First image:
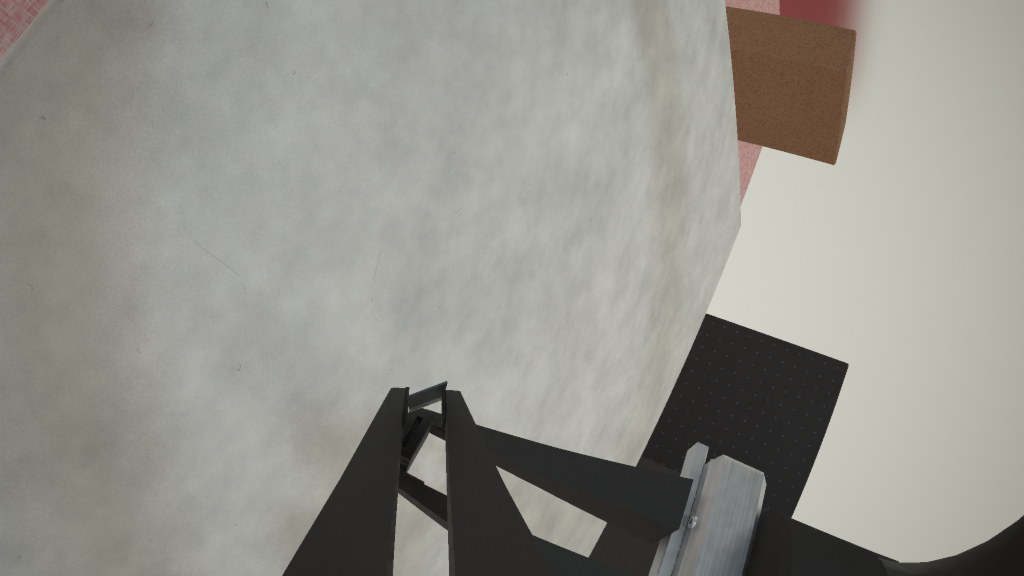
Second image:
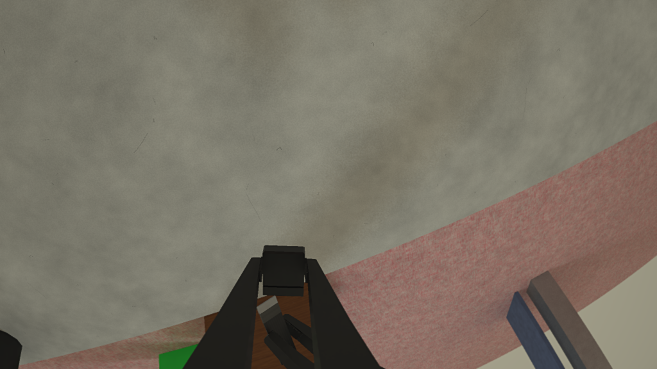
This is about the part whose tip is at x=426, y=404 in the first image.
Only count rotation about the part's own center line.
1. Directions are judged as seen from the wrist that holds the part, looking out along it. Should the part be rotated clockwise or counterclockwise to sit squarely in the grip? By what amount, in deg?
clockwise, 24°

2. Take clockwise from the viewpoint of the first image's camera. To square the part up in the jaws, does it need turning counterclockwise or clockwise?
clockwise

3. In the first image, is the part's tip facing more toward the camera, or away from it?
away
